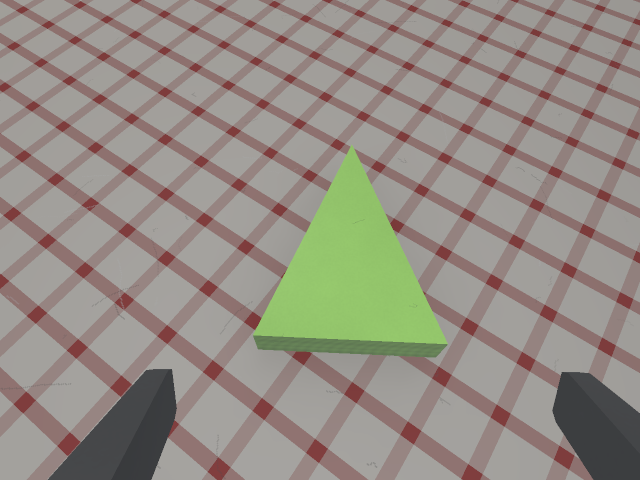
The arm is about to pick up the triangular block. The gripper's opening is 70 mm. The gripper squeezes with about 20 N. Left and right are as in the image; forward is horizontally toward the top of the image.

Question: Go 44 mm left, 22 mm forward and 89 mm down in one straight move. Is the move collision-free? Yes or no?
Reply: No
